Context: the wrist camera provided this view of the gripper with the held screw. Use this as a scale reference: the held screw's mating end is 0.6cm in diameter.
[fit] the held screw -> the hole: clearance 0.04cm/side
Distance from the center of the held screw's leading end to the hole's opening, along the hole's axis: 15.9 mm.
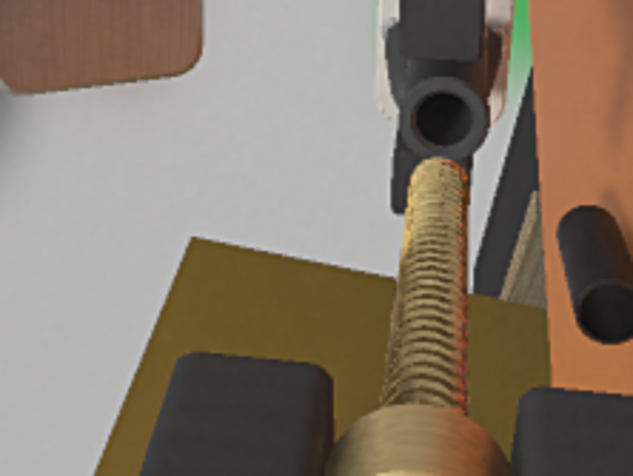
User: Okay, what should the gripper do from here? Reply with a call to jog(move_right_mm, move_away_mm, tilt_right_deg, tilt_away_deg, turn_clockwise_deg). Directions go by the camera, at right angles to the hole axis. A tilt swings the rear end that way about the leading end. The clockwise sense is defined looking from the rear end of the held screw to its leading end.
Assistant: jog(0.0, 0.2, 0, 0, 0)

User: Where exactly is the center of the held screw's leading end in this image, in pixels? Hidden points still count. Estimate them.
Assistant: x=439, y=183

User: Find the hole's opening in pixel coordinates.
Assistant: x=443, y=121

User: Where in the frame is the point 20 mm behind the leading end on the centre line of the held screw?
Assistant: x=431, y=301

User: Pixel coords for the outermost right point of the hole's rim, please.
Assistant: x=472, y=124

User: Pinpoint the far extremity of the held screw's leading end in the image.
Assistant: x=437, y=209

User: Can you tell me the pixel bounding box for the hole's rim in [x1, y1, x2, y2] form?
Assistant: [415, 94, 472, 148]

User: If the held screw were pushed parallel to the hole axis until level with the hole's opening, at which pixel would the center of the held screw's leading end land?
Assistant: x=444, y=120

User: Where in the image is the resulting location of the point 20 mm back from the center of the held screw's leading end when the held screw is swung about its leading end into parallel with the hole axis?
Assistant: x=431, y=301
